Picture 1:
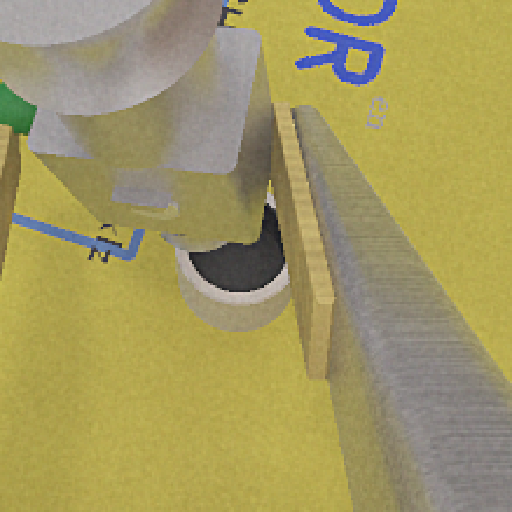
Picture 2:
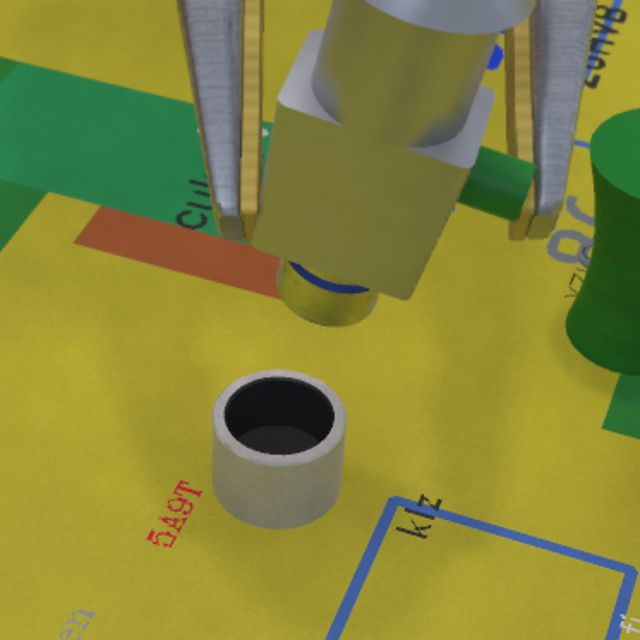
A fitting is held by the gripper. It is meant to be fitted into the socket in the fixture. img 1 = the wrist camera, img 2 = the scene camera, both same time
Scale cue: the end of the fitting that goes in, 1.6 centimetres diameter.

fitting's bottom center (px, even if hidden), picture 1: [201, 205]
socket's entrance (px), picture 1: [237, 241]
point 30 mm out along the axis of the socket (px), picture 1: [242, 169]
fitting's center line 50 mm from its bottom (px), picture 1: [118, 37]
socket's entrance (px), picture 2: [279, 414]
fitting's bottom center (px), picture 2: [325, 292]
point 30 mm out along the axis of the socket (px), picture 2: [284, 274]
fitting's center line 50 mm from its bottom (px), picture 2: [415, 16]
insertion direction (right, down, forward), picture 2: [-0.02, 0.68, 0.73]
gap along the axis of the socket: 24 mm
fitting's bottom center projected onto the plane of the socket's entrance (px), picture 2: [318, 403]
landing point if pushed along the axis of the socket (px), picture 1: [202, 259]
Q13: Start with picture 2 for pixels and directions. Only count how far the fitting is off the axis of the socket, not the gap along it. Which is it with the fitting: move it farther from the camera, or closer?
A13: Move it closer to the camera, 3 mm.
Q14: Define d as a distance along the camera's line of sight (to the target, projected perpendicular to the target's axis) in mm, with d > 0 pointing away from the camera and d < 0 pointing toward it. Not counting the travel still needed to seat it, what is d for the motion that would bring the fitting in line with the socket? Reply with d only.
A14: -3
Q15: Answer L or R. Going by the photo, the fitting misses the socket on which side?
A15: R
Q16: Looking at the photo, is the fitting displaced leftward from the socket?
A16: No
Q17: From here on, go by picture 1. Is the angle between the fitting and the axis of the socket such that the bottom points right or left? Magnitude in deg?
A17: right, 11°
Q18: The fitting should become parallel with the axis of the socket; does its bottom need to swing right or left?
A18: left
